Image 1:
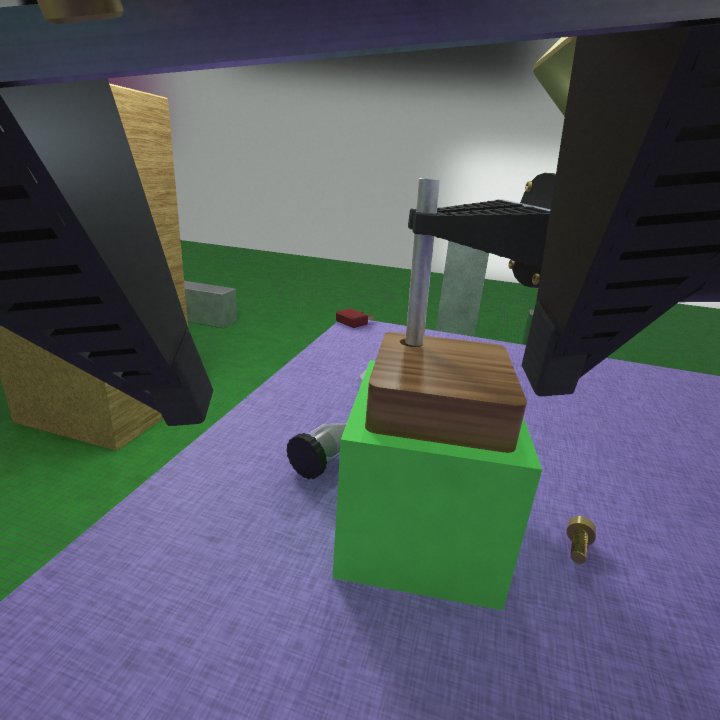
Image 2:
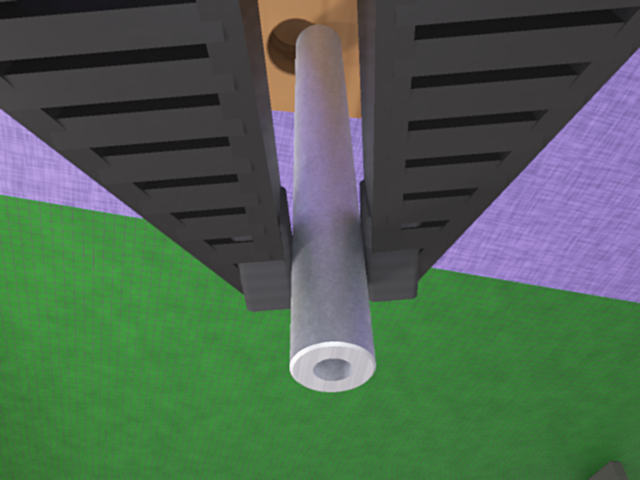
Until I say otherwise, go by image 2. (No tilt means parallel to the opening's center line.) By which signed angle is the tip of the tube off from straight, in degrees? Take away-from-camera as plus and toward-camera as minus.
-2°
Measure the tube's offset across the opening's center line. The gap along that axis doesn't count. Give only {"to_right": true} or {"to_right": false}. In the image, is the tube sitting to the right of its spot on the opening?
{"to_right": true}
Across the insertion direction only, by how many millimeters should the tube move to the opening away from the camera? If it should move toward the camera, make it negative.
+0.9 mm
